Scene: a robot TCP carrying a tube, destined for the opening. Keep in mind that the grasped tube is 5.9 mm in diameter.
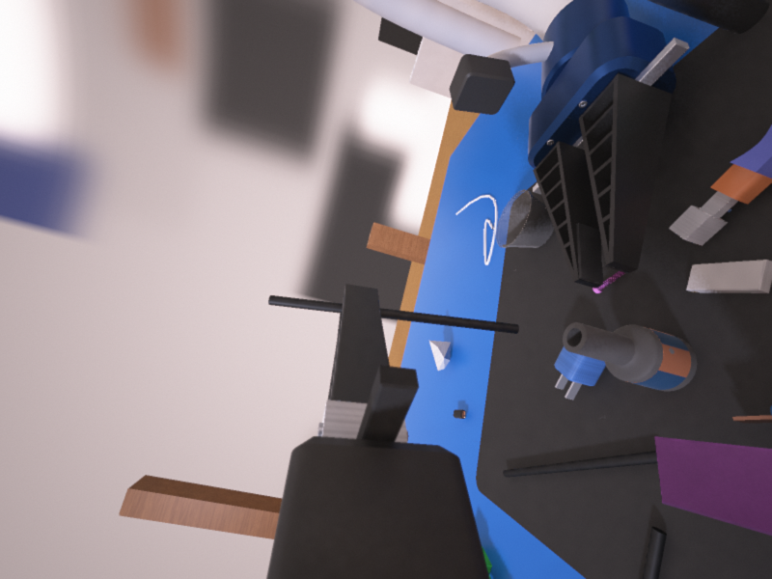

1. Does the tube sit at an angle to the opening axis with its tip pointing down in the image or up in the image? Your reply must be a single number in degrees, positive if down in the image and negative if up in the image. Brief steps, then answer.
Tip at x=516, y=329
50 mm back along its center line: x=436, y=319
If it were straight, that would be at x=441, y=308
The difference has a component of 12.3 px down in the image
At about 1.66 px/mm, that's 12.3 / 1.66 = 7.4 mm
Its back end leans asin(7.4 / 50) = 9° that way, so its tip points up in the image
Answer: -9

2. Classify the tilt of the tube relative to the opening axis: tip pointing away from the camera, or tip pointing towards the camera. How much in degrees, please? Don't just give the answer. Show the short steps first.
If it were straight, the tube would be seen about 58° from end-on
It's seen about 64° from end-on
Its back end leans 64 - 58 = 6° away from the camera, so its tip points towards the camera
Answer: 6° towards

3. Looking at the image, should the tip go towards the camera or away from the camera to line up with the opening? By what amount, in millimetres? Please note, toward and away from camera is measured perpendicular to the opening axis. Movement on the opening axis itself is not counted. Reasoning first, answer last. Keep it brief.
Tip at x=516, y=329, opening at x=574, y=337
Gap along the axis ≈ 23.8 mm
Pushed straight in, it lands at x=550, y=338
Its miss has a component of 22.0 px away from the camera
Scale that way ≈ 1.21 px/mm
Offset = 22.0 / 1.21 = 18.2 mm
Answer: 18.2 mm towards

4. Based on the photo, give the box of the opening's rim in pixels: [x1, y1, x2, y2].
[566, 327, 581, 346]

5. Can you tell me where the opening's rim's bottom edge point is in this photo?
x=571, y=346

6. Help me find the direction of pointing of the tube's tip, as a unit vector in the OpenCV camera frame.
[0.99, 0.12, 0.05]

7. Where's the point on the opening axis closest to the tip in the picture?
x=536, y=326
